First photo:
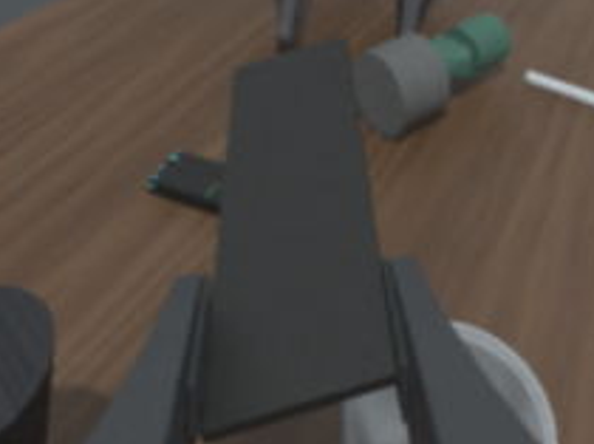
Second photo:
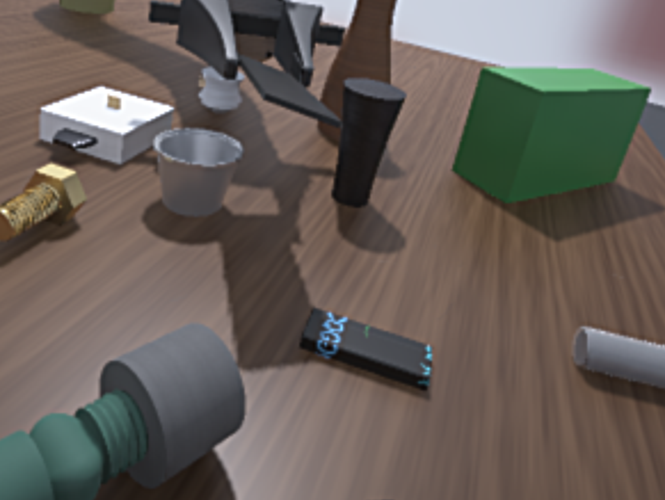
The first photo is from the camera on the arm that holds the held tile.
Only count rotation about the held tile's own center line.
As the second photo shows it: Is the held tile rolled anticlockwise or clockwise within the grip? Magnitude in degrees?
clockwise, 15°
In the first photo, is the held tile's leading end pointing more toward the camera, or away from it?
away
